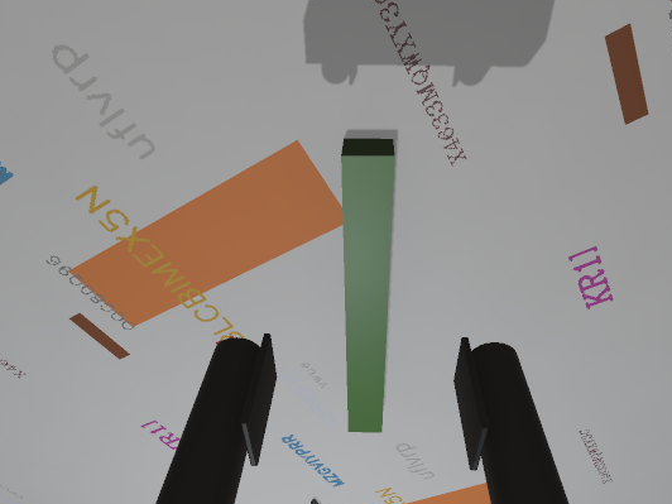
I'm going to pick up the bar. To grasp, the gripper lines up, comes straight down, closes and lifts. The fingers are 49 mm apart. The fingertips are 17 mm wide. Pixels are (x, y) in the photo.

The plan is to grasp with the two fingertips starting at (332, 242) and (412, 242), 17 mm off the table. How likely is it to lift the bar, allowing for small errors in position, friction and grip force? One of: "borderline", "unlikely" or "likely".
likely
